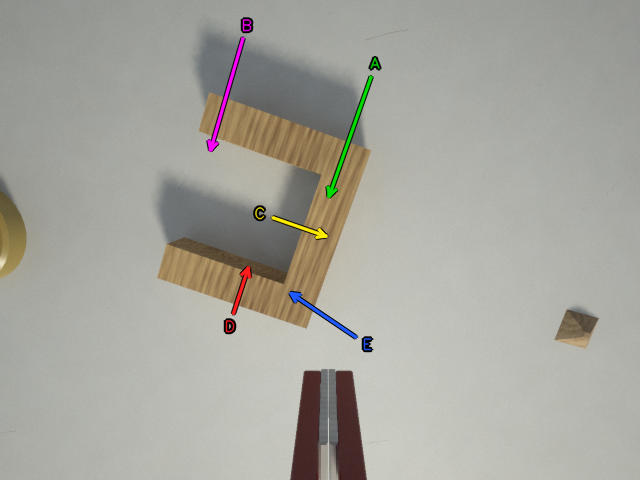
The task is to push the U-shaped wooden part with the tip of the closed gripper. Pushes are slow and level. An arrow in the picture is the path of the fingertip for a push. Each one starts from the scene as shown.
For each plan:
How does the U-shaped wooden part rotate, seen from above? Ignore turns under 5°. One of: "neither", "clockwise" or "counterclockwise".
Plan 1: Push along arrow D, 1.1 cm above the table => neither
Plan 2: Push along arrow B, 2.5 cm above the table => counterclockwise
